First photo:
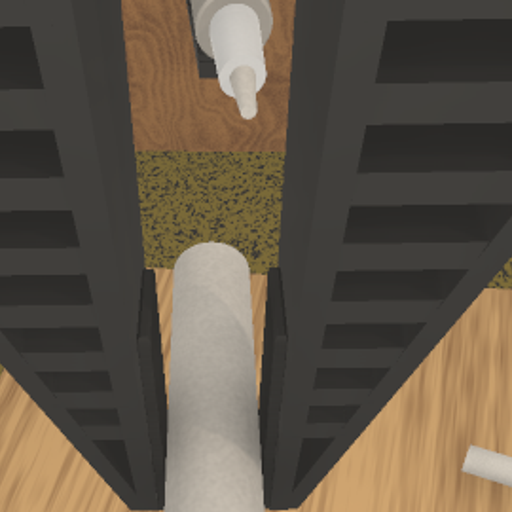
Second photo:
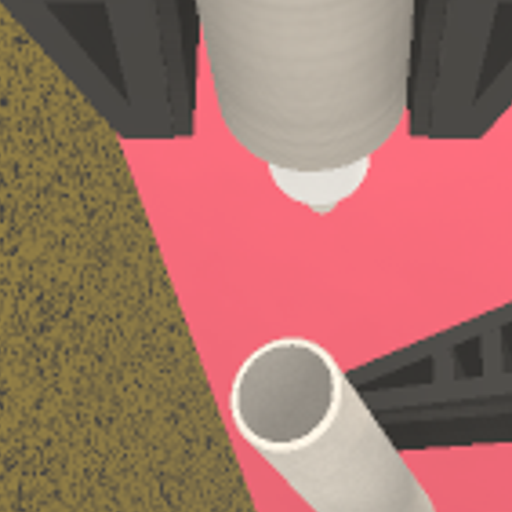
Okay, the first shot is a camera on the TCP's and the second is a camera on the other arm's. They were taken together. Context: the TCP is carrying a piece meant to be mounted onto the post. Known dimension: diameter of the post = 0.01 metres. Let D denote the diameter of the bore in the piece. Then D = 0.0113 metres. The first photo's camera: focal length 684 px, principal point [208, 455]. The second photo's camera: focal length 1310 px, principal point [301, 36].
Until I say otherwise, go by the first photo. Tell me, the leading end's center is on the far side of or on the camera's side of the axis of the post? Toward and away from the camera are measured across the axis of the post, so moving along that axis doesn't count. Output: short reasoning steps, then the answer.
The first photo: leading end at [211, 273], post at [248, 112]
The second photo: leading end at [284, 392], post at [322, 198]
Let g be the gap along the axis, d the offset away from the first photo's camera, and s the offset to the right in the first photo
s ≈ -10.8 mm
In the first photo it looks 23.1 mm out along the axis: 0.66 g + 0.75 d + 0.04 s = 23.1
In the second photo it looks -5.9 mm across the axis (right is positive): -0.98 d + 0.2 s = -5.9
Solving: g = 31.3 mm, d = 3.8 mm
Answer: far side
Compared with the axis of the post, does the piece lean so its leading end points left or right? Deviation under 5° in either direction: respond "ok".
ok
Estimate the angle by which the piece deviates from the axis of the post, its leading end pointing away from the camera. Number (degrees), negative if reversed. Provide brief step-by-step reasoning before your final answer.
If it were straight, the piece would be seen about 52° from end-on
It's seen about 39° from end-on
Its rear end leans 52 - 39 = 13° towards the camera, so its leading end points away from the camera
Answer: 13
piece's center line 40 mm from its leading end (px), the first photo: [213, 459]
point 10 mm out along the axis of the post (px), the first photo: [255, 152]
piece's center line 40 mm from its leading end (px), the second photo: [367, 493]
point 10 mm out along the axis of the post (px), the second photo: [325, 236]
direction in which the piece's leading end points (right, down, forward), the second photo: [-0.27, -0.56, -0.79]
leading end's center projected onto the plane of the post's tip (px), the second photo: [265, 302]
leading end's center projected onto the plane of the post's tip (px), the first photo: [194, 139]
